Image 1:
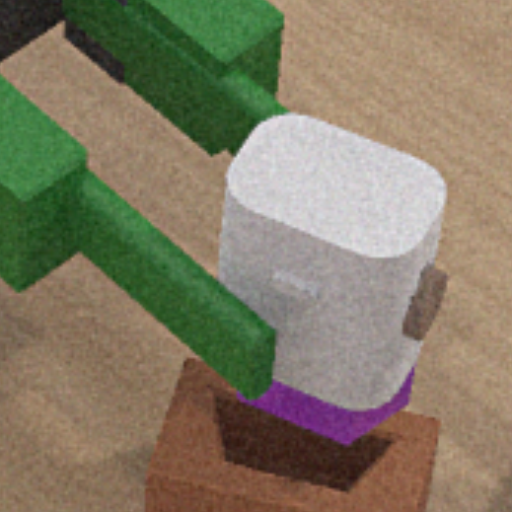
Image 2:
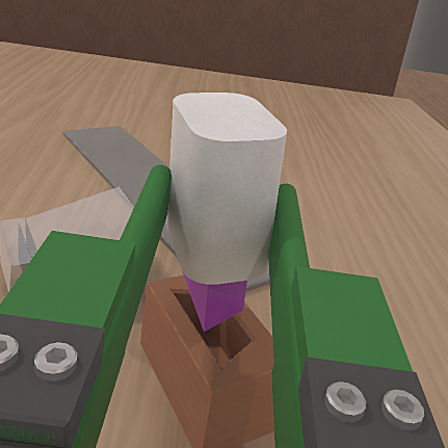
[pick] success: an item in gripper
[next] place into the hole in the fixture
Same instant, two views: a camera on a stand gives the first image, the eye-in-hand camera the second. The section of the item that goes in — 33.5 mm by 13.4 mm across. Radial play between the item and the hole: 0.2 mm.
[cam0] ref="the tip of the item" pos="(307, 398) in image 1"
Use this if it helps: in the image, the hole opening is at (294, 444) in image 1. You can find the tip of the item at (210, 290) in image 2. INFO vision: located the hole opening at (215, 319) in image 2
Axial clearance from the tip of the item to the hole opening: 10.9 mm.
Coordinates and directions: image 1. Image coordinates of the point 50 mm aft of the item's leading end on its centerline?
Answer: (332, 213)
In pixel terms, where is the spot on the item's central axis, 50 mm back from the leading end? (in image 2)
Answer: (225, 139)
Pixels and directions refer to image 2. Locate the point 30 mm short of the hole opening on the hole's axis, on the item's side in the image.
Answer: (229, 237)
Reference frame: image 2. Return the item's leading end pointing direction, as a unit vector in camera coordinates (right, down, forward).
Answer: [-0.10, 0.92, 0.38]
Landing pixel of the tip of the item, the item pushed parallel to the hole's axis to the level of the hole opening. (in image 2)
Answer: (205, 319)
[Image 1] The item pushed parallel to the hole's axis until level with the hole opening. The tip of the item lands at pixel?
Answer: (303, 433)
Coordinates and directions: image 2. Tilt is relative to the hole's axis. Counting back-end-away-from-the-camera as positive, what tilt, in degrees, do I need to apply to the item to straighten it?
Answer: 2 degrees
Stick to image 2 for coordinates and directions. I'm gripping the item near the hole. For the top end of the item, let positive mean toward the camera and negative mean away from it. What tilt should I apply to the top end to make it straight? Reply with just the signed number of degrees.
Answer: -2
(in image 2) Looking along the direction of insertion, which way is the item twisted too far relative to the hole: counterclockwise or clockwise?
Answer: clockwise
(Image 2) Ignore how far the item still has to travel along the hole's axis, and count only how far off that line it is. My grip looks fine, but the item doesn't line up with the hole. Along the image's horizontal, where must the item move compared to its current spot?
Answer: To the right of it.
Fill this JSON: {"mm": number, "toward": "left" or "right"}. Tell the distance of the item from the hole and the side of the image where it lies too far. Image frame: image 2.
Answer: {"mm": 2.9, "toward": "left"}
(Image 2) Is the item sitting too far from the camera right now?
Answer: No
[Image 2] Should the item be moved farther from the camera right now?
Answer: Yes
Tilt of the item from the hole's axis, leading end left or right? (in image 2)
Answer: Right
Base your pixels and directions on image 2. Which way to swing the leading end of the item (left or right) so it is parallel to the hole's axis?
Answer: Left
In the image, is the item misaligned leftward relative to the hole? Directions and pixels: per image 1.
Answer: No
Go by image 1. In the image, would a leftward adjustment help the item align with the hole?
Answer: Yes
